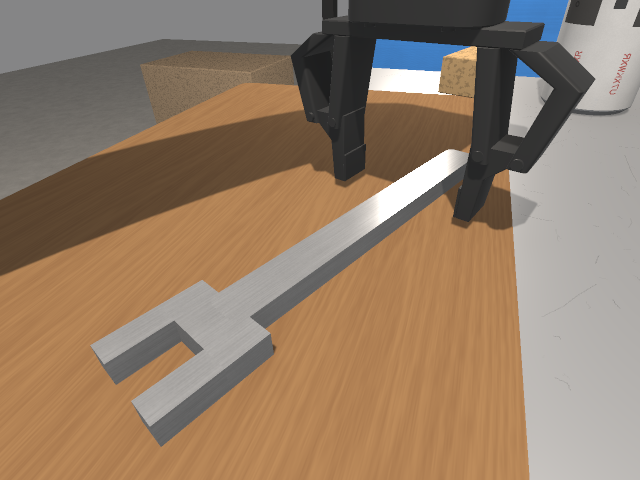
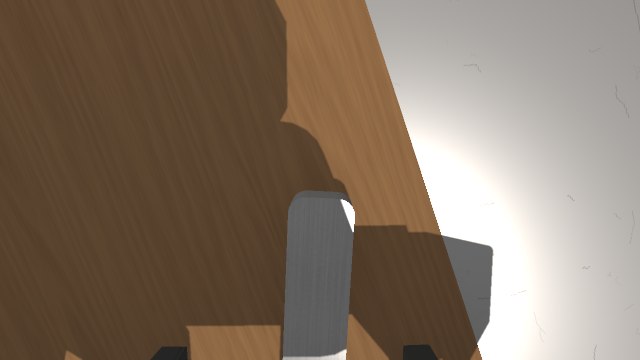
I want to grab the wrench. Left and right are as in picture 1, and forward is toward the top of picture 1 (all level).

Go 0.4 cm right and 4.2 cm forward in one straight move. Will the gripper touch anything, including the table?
Yes.
